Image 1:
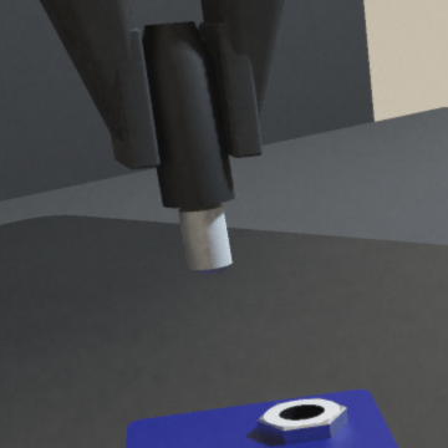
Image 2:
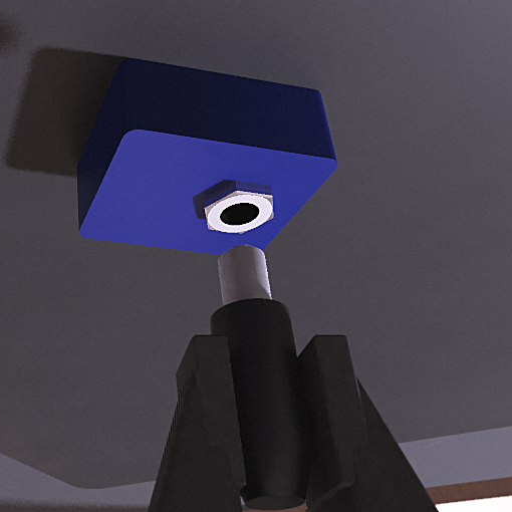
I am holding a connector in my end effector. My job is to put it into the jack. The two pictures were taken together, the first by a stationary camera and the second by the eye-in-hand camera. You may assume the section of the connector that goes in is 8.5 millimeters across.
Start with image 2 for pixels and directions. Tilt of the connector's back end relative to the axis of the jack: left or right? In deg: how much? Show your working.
Tip at [240, 253]
30 mm back along its center line: [260, 400]
If it were straight, that would be at [262, 402]
The difference has a component of 2.1 px left
At about 6.17 px/mm, that's 2.1 / 6.17 = 0.3 mm
Its back end leans asin(0.3 / 30) = 1° that way, so its tip points right
So: Left, 1 degree
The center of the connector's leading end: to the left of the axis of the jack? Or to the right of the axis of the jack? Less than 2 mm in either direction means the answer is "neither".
neither
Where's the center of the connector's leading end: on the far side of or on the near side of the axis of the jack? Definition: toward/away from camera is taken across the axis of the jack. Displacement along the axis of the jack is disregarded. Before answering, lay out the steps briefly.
Image 2: tip at [240, 253], jack at [239, 214]
Image 1: tip at [211, 271], jack at [302, 412]
Let g be the gap along the axis, d the offset away from image 2's camera, and s the offset to the right in image 2
s ≈ -1.0 mm
In image 2 it looks 7.3 mm out along the axis: 0.82 g + 0.57 d = 7.3
In image 1 it looks 30.1 mm out along the axis: 0.94 g - 0.28 d + 0.19 s = 30.1
Solving: g = 25.2 mm, d = -23.5 mm
So: Near side
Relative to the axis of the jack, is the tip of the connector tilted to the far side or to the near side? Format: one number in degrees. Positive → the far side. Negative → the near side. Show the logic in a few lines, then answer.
Tip at [240, 253]
30 mm back along its center line: [260, 400]
If it were straight, that would be at [262, 402]
The difference has a component of 2.2 px to the near side
At about 2.07 px/mm, that's 2.2 / 2.07 = 1.1 mm
Its back end leans asin(1.1 / 30) = 2° that way, so its tip points to the far side
So: 2
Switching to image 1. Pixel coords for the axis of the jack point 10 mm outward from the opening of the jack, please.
[296, 363]
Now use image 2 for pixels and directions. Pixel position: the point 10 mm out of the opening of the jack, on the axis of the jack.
[245, 250]
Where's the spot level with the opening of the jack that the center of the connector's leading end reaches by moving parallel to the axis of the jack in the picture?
[224, 149]
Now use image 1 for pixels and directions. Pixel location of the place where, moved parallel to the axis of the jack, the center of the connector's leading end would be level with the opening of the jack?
[227, 390]
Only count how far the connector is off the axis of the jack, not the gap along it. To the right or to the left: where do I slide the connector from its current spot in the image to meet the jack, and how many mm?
To the right, 13.8 mm
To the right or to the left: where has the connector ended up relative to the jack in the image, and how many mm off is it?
To the left, 13.8 mm
